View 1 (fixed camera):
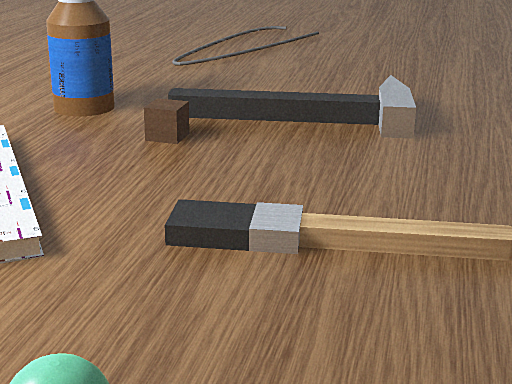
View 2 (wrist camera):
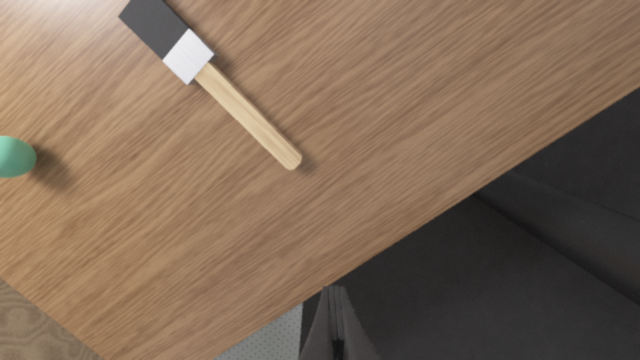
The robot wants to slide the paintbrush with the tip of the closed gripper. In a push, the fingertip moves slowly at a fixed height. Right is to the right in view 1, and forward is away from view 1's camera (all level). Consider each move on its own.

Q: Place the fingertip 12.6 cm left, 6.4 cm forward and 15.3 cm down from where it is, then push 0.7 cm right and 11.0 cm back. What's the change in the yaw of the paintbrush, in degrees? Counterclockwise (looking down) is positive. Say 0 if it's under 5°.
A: -41

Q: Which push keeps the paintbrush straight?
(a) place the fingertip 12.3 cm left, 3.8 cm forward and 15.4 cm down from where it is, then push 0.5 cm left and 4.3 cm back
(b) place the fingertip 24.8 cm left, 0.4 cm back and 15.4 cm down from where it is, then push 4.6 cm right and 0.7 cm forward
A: (b)

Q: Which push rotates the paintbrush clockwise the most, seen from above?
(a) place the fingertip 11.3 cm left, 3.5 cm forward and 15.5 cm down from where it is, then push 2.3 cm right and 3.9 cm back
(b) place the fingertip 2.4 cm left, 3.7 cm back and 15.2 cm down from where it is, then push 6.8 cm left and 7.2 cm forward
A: (a)

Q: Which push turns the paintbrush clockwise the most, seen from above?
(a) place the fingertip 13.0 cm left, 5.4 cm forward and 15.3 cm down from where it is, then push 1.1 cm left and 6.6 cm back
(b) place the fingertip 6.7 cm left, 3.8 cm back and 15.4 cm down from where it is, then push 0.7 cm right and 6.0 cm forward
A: (a)

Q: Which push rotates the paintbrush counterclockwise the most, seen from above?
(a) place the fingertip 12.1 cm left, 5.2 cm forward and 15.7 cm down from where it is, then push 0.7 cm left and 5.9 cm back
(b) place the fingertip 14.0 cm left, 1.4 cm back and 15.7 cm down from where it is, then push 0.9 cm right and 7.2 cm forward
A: (b)
